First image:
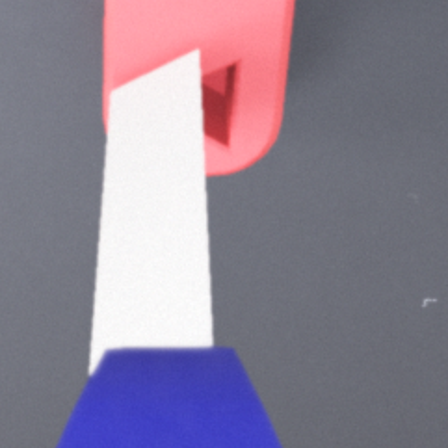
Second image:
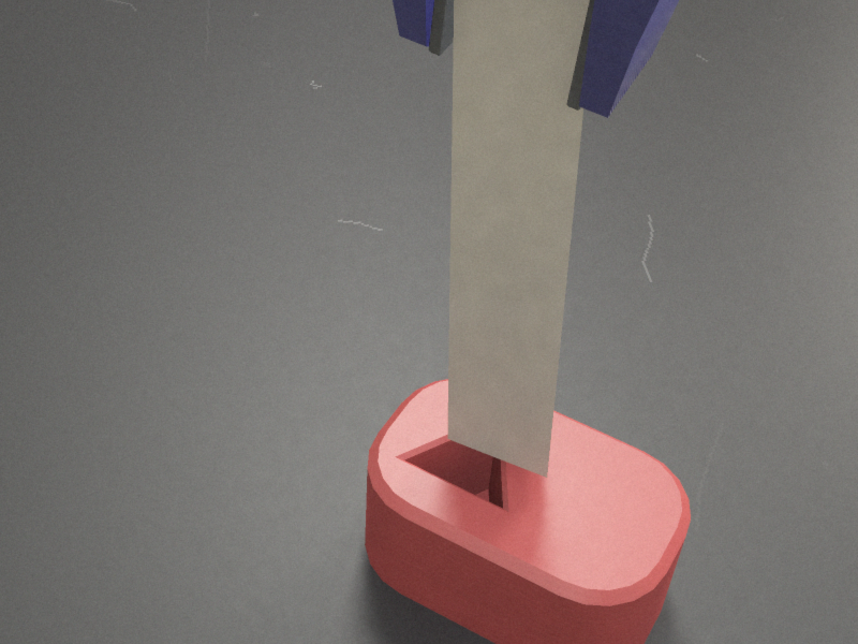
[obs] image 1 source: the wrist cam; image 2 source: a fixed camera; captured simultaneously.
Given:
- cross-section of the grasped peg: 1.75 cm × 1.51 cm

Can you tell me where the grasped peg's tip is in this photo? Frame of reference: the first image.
[168, 91]

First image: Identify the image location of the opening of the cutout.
[203, 107]

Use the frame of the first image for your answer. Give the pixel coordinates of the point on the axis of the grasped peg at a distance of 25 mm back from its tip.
[169, 181]

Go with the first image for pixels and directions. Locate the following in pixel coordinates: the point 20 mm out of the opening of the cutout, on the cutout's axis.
[207, 171]

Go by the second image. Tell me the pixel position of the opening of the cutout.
[468, 459]

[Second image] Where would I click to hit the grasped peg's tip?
[509, 436]

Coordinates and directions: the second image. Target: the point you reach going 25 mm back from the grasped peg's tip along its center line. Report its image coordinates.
[517, 326]

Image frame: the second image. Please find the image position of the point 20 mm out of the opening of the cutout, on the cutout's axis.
[478, 376]

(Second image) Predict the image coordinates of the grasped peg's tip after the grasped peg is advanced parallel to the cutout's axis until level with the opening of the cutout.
[509, 442]

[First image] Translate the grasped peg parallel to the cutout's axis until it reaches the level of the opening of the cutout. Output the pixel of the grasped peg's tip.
[168, 87]

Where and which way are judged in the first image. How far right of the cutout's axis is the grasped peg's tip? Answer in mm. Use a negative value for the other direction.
-6.1

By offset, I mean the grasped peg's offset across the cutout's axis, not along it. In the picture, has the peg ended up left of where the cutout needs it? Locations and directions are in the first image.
Yes

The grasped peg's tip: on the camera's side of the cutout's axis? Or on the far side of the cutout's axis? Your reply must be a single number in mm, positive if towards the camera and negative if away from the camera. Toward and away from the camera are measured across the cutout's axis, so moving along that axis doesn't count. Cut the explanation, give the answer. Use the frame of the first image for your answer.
+4.4

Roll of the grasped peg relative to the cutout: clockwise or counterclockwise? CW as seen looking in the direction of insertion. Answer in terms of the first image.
Counterclockwise

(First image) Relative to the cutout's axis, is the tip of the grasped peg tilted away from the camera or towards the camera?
Towards

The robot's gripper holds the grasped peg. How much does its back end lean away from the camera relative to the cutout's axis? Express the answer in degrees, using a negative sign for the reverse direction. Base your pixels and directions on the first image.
+3
